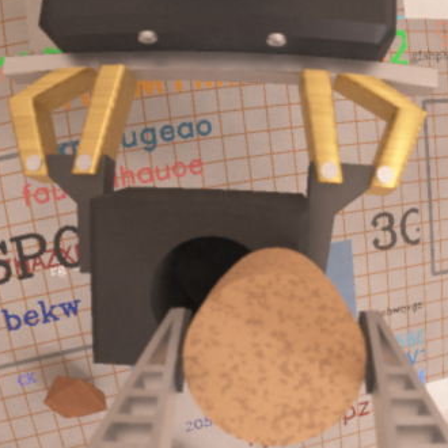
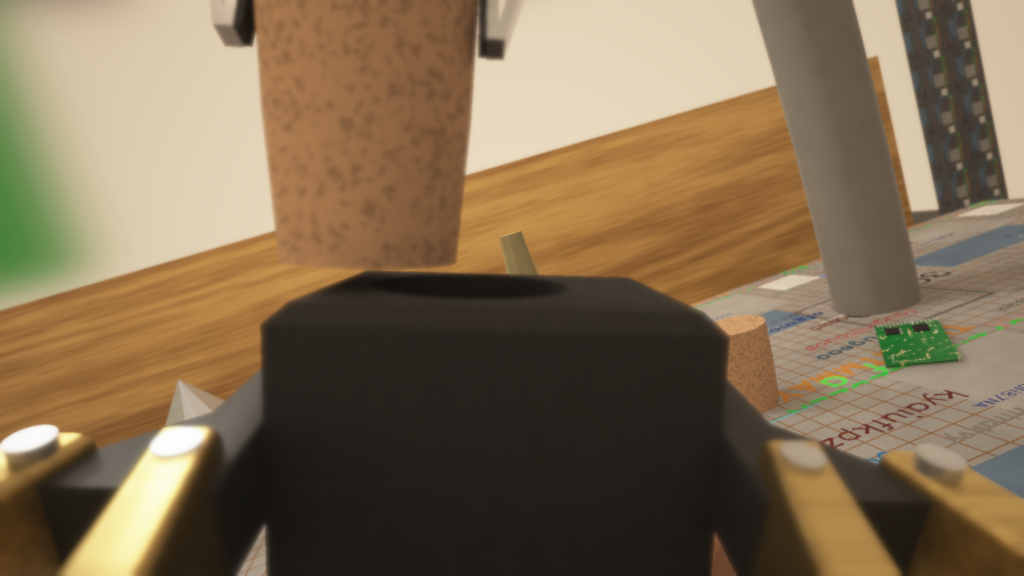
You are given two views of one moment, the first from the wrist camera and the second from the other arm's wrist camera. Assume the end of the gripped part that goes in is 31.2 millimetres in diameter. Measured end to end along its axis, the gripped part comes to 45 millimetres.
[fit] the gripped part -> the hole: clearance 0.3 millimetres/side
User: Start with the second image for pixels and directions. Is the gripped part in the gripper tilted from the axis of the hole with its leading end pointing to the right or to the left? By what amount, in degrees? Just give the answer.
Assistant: 0 degrees
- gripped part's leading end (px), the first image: [275, 302]
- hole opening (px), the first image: [211, 297]
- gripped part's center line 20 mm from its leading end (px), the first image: [275, 325]
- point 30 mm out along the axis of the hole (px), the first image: [196, 332]
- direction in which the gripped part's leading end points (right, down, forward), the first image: [-0.02, -0.32, 0.95]
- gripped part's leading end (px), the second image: [370, 260]
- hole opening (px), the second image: [471, 284]
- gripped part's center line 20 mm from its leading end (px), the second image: [371, 133]
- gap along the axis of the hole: 3.4 mm
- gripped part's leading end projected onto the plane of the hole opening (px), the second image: [370, 282]
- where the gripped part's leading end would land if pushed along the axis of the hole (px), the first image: [275, 298]
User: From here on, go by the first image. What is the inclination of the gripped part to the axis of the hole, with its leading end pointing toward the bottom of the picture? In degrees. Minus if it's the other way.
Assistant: 0
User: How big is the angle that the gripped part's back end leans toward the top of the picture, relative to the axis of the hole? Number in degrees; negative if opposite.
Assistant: 0
